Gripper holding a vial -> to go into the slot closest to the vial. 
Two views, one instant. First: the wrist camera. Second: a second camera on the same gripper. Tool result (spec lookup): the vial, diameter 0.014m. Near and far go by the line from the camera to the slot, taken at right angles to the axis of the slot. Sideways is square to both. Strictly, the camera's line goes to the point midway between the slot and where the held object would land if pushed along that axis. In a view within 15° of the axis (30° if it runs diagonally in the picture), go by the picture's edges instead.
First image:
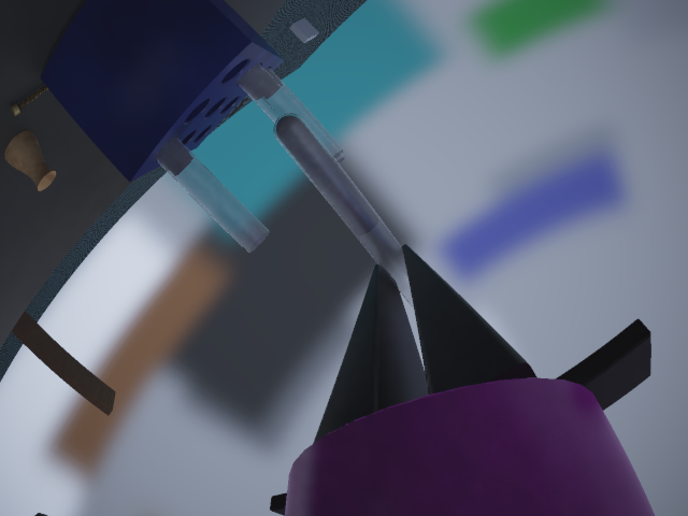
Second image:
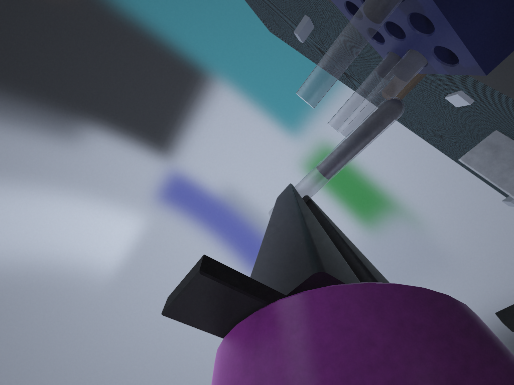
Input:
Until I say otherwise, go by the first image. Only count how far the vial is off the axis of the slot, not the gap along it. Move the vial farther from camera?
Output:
No
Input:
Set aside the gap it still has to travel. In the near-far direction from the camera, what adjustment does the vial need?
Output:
Move it nearer the camera.
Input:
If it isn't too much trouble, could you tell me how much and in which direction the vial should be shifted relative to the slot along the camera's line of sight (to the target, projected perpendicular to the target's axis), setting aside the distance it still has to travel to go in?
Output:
1.2 mm toward the camera
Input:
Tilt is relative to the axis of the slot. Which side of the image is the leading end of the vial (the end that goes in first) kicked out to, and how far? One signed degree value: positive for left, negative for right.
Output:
-3.4°
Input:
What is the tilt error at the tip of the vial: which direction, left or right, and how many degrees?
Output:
Right, 3.4°
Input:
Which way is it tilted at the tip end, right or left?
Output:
right
